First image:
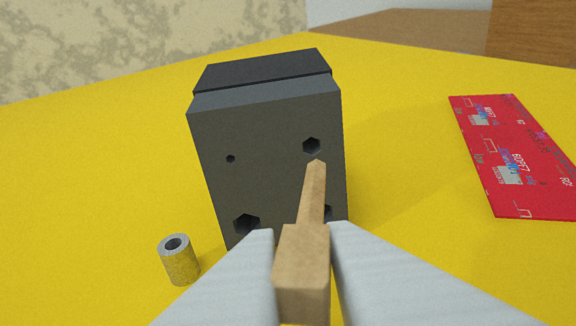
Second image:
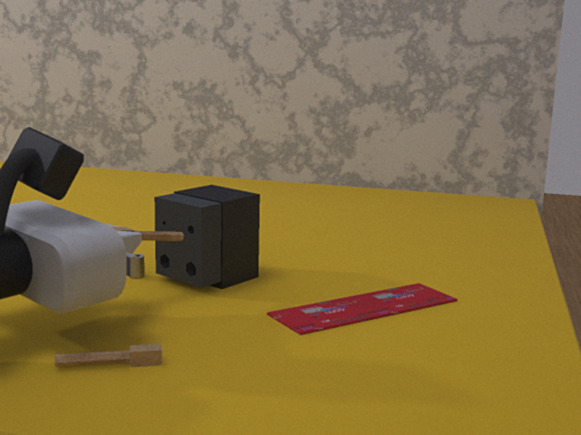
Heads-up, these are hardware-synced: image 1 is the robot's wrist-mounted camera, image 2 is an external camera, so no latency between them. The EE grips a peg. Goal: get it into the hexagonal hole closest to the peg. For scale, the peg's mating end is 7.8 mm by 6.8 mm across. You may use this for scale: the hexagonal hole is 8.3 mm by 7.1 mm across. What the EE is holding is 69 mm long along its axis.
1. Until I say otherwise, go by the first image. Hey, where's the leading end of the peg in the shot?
(316, 168)
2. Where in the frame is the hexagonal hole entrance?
(311, 146)
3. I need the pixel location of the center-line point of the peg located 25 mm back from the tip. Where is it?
(313, 198)
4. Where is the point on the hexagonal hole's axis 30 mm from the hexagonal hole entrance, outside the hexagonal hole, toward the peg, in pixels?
(324, 188)
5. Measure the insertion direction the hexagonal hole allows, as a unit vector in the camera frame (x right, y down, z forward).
[-0.06, -0.49, 0.87]
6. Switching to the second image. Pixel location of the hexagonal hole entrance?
(190, 229)
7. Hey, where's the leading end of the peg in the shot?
(181, 236)
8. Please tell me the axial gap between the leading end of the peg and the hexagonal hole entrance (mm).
10.5
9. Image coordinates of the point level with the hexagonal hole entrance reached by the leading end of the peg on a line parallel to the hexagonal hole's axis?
(190, 234)
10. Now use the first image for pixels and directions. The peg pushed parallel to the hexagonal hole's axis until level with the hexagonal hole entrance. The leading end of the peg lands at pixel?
(313, 154)
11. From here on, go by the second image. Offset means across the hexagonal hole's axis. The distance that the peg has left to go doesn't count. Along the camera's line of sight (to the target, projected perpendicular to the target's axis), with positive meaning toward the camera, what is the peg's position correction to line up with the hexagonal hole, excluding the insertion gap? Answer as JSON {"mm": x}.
{"mm": 1.2}
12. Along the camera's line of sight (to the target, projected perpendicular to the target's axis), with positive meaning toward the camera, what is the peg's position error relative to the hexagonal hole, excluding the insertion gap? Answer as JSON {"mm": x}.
{"mm": -1.2}
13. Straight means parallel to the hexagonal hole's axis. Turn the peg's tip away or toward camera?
away
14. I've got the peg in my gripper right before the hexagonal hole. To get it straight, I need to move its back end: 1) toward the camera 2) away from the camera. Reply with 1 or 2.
1
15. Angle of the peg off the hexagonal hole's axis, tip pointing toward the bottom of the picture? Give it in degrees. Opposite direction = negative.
12
